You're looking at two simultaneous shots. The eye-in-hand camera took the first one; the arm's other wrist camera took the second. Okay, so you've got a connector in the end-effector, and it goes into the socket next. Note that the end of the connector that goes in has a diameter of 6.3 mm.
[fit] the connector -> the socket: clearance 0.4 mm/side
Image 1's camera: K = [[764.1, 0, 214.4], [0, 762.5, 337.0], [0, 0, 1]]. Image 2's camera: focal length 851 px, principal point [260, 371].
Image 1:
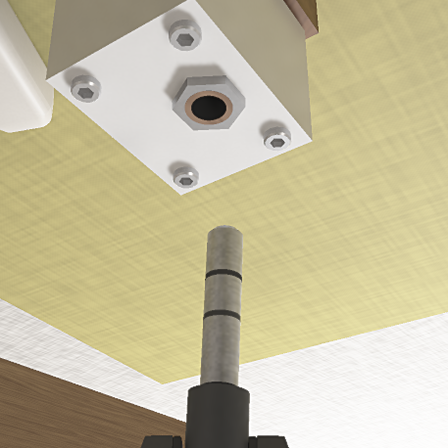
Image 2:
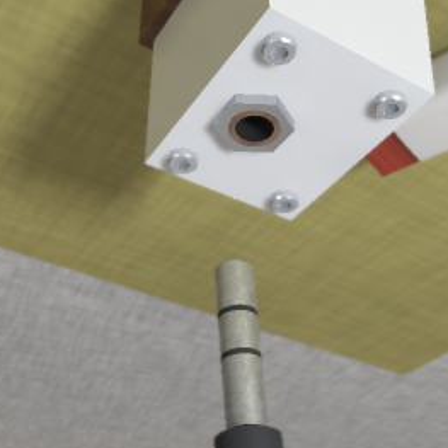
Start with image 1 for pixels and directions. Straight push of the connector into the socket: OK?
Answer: Not yet. Tilt the connector's rear end 2° right and 4° closer to the camera, pivoting on its tip. Move the connector 3.1 mm left and 2.3 mm farther from the camera. Then push it straight in.

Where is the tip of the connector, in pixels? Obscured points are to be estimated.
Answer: [225, 231]

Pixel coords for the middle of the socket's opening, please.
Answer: [208, 108]

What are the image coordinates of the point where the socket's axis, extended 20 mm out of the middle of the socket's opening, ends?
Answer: [208, 190]

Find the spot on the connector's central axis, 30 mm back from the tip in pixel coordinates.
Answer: [218, 393]

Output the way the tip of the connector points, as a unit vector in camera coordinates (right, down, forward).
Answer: [0.04, -0.93, 0.36]

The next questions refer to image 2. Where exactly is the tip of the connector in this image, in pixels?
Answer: [233, 266]

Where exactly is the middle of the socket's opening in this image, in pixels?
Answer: [254, 128]

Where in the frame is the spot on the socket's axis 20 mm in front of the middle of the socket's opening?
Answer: [254, 220]

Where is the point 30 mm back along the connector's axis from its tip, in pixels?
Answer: [248, 438]

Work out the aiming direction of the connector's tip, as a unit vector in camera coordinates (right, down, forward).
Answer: [-0.09, -0.90, 0.42]

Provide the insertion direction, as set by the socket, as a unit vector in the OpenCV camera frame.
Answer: [0.00, -0.90, 0.43]

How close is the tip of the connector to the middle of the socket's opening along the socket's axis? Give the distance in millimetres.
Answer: 30.5 mm

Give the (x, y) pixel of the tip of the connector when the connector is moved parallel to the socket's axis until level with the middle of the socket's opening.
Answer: [235, 121]

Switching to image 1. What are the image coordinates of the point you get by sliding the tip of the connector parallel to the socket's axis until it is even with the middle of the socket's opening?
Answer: [224, 99]

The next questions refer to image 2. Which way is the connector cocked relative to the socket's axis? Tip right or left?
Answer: left

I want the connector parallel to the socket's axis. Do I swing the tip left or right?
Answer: right
